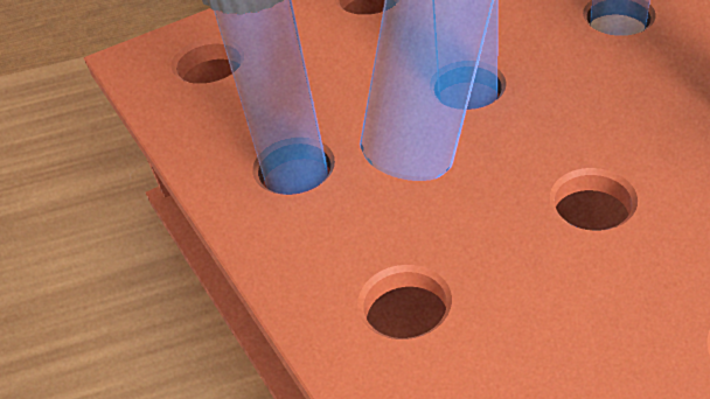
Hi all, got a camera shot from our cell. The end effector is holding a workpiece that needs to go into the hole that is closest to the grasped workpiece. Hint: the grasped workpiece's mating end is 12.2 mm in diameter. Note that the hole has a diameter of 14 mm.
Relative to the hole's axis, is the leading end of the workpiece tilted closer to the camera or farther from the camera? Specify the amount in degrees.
13° closer
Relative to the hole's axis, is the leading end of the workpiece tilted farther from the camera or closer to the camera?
closer
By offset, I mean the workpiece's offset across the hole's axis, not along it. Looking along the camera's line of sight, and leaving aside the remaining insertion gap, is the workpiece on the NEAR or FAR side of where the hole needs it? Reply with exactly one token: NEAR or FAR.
NEAR
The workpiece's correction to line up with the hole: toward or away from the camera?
Away
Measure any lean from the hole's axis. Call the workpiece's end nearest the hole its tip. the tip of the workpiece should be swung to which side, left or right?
right
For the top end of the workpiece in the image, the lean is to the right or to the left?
right
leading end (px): (405, 158)
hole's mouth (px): (404, 300)
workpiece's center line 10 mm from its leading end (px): (420, 86)
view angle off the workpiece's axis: 62°
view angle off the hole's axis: 38°
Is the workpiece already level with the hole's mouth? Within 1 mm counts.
no
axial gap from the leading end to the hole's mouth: 36 mm
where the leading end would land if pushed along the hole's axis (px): (423, 320)
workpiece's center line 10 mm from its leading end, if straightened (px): (398, 96)
